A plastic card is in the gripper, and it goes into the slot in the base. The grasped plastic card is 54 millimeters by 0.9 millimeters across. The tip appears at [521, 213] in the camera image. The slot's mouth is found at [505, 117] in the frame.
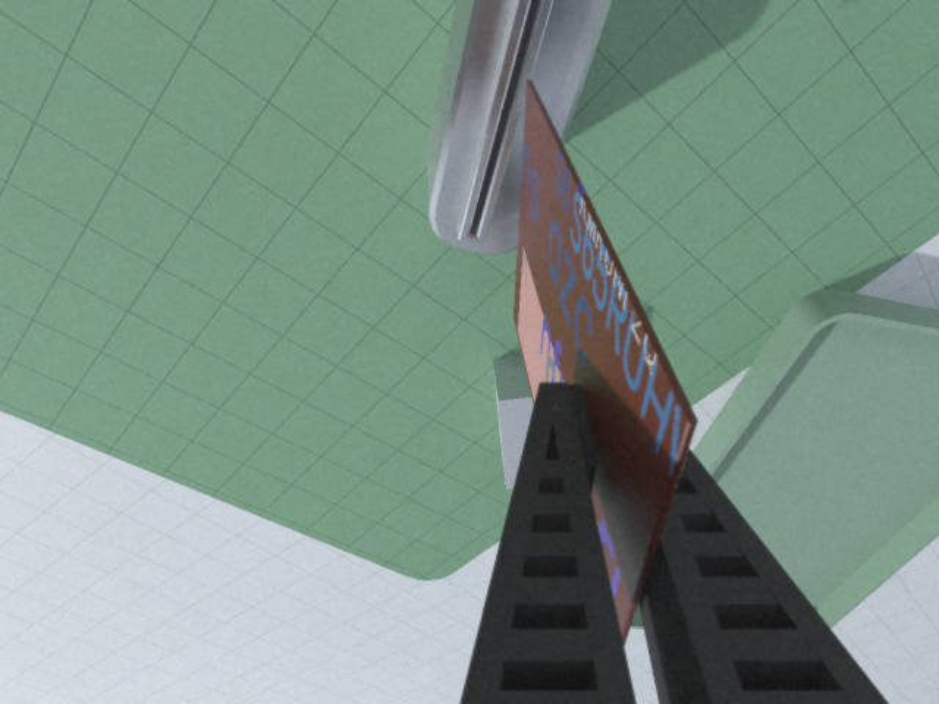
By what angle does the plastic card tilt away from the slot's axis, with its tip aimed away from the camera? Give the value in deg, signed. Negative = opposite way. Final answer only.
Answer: -1
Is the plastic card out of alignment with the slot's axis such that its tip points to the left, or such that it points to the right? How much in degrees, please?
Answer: left, 1°
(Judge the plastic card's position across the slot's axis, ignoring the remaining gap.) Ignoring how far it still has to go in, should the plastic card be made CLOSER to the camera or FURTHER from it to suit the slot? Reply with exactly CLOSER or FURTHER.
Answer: CLOSER
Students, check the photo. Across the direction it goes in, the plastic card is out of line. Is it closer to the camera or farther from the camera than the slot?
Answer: Farther
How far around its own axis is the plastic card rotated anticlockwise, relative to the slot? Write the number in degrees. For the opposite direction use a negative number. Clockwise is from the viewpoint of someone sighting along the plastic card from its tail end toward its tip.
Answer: 13
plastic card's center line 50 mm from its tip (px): [570, 373]
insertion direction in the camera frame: [-0.06, -0.64, 0.77]
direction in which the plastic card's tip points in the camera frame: [-0.09, -0.64, 0.76]
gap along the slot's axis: 8 mm
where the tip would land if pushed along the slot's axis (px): [516, 195]
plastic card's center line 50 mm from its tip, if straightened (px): [561, 371]
